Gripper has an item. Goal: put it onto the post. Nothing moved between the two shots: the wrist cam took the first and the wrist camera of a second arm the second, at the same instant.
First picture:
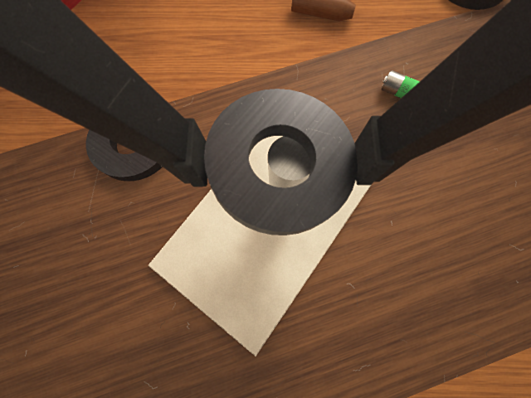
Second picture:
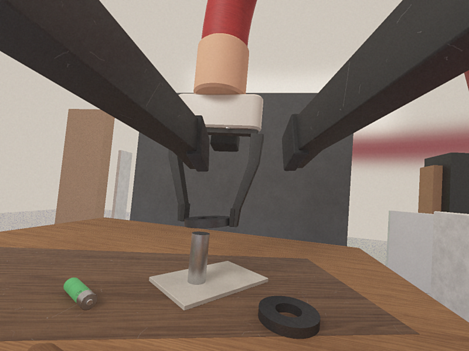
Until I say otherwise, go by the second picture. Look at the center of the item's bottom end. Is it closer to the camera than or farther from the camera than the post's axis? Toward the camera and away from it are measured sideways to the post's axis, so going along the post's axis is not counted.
Farther

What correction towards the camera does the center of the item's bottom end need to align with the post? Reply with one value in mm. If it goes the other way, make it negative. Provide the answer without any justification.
5.5

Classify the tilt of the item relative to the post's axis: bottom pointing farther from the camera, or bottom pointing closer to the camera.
Closer

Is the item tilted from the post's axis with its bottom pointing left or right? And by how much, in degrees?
6 degrees right

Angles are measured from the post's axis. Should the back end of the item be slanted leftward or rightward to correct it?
It should be slanted rightward.

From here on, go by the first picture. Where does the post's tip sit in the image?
[292, 156]

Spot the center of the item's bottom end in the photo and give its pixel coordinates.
[279, 164]

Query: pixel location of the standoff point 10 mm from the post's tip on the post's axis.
[293, 147]

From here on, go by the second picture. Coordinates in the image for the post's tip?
[200, 233]

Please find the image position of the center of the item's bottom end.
[207, 225]

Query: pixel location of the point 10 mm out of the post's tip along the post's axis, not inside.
[201, 225]

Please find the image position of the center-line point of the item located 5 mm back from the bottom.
[207, 221]

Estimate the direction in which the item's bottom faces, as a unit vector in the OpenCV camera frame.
[0.02, 1.00, -0.07]

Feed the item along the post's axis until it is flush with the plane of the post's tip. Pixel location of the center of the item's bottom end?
[207, 232]

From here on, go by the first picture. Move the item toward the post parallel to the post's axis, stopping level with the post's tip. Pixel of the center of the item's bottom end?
[279, 172]
